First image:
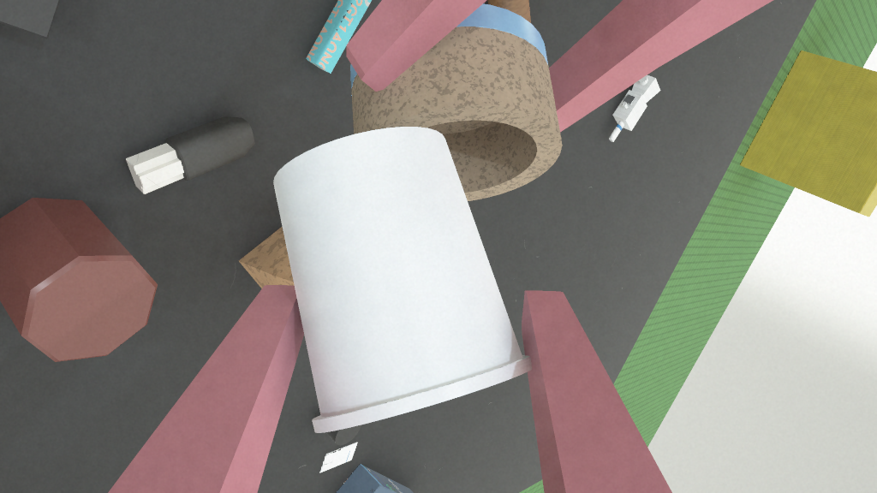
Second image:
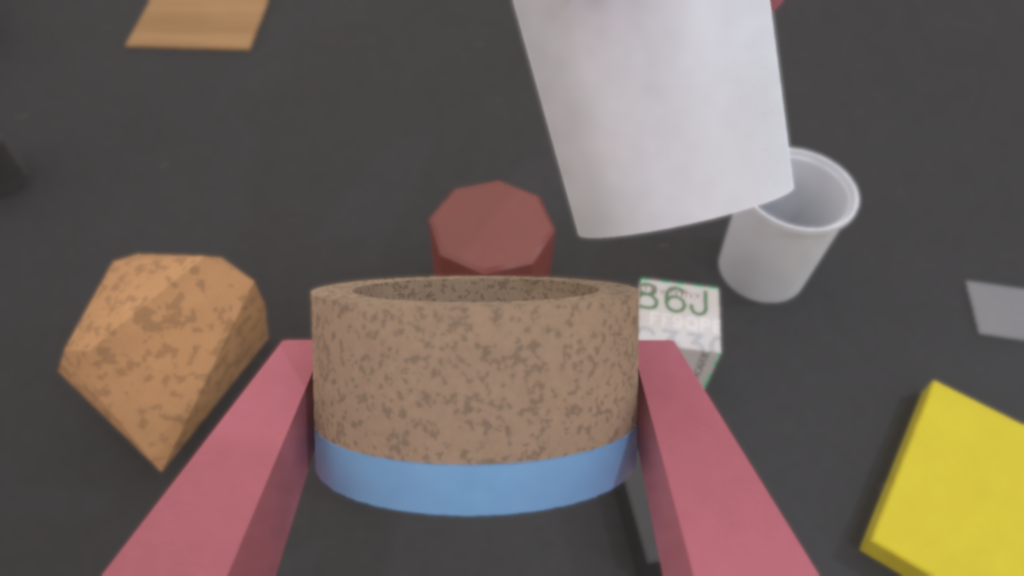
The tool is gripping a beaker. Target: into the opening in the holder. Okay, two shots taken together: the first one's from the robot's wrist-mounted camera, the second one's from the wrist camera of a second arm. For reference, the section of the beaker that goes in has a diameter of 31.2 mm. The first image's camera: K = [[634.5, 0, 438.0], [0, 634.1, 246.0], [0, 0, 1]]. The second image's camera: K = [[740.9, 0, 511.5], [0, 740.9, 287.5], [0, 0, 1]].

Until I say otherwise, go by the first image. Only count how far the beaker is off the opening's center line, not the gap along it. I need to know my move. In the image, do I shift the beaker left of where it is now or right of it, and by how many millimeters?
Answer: Right of it, 19 mm

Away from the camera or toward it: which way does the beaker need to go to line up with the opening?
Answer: away

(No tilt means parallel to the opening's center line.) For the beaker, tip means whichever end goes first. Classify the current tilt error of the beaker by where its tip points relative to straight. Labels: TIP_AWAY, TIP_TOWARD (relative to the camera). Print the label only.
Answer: TIP_TOWARD

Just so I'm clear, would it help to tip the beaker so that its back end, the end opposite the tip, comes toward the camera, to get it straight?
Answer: Yes

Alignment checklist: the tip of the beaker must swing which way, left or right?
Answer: right

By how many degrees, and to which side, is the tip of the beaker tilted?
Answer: 11° to the left

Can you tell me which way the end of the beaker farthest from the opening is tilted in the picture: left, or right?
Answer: Right
